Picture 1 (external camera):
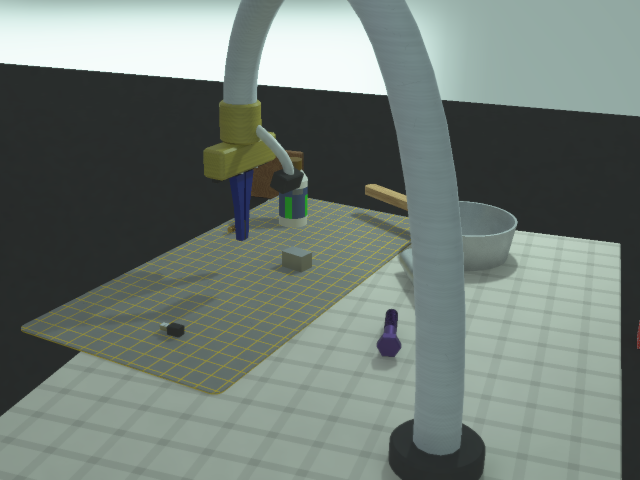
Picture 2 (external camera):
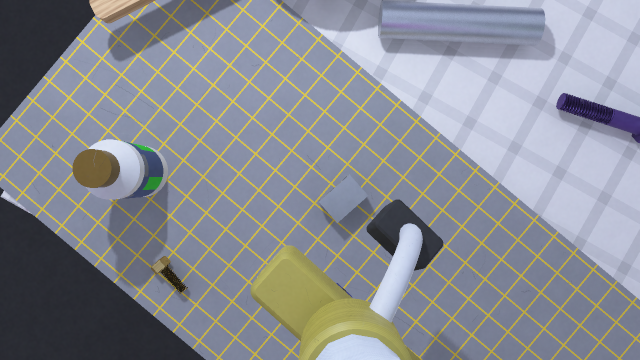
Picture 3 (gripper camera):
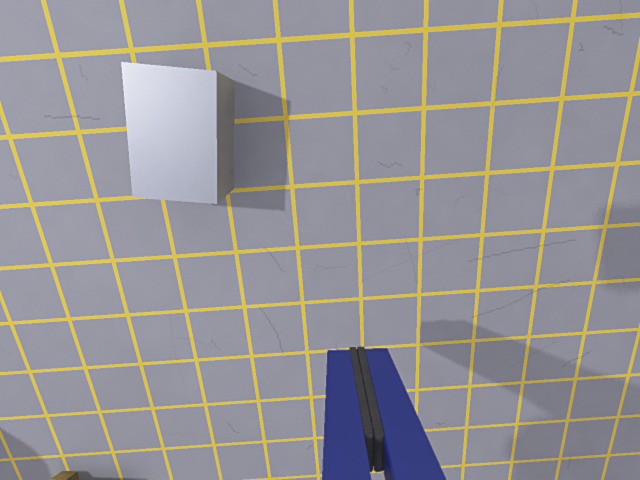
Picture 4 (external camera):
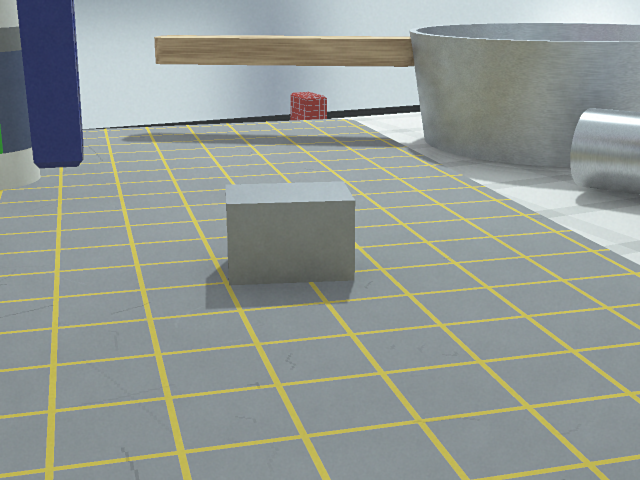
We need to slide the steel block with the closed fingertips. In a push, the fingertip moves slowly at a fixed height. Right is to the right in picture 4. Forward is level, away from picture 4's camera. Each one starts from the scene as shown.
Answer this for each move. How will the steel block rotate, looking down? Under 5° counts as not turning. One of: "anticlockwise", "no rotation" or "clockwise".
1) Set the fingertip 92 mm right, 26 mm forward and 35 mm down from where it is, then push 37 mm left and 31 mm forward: anticlockwise
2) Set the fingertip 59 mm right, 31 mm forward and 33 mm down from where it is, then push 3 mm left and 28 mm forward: anticlockwise
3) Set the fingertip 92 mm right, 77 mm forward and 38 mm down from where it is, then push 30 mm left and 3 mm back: anticlockwise
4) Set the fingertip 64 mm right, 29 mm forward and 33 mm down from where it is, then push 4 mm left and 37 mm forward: anticlockwise
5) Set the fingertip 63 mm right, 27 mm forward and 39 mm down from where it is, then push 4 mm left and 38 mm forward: anticlockwise
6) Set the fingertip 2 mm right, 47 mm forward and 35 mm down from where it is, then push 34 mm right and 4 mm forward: anticlockwise
